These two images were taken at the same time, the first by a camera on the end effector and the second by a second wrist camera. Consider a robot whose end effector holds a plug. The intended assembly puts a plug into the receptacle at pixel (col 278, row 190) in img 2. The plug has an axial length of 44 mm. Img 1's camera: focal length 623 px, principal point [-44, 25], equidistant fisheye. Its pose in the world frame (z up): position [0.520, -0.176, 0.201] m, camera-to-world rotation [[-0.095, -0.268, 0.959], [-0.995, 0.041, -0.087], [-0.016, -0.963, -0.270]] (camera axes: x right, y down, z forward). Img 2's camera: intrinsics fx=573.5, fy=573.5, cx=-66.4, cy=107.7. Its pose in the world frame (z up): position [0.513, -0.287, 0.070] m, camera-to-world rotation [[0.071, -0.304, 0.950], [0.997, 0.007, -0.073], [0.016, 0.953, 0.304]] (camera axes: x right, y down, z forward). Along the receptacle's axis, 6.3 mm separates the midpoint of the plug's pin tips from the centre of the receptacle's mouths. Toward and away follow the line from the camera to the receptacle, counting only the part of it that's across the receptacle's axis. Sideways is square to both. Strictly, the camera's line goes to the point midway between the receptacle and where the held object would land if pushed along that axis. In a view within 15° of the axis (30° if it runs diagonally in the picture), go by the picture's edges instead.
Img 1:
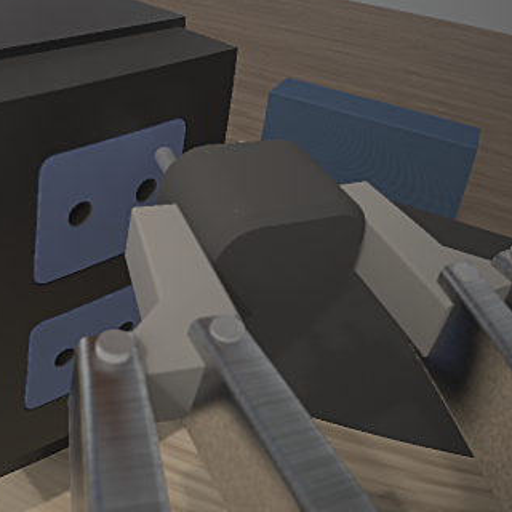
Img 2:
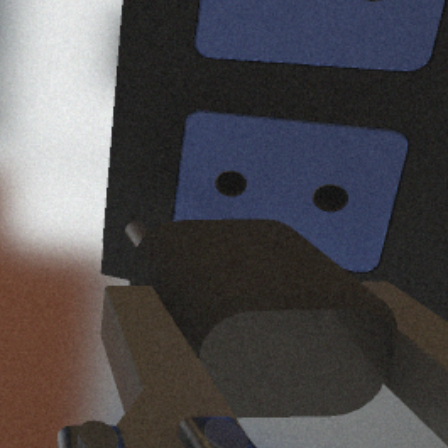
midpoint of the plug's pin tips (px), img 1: [201, 151]
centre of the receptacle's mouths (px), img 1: [114, 202]
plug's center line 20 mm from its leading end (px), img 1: [235, 197]
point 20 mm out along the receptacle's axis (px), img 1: [174, 245]
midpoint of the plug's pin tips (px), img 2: [175, 227]
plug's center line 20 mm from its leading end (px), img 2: [218, 277]
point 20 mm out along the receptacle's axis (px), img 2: [290, 233]
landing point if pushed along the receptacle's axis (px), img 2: [177, 215]
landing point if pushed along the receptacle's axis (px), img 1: [182, 141]
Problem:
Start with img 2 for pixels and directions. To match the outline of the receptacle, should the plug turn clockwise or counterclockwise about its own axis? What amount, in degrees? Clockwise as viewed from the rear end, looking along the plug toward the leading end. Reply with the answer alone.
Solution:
0 deg
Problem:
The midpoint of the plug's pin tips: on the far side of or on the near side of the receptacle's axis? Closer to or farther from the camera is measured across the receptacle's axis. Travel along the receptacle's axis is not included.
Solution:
far side
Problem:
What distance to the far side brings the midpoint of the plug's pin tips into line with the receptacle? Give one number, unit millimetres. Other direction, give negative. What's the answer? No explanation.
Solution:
-6
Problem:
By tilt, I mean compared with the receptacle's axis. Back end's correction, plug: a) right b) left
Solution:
b
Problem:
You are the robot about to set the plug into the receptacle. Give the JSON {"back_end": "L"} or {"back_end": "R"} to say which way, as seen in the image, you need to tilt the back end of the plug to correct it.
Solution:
{"back_end": "L"}
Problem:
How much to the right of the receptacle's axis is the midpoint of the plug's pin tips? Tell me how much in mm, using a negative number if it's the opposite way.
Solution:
-21
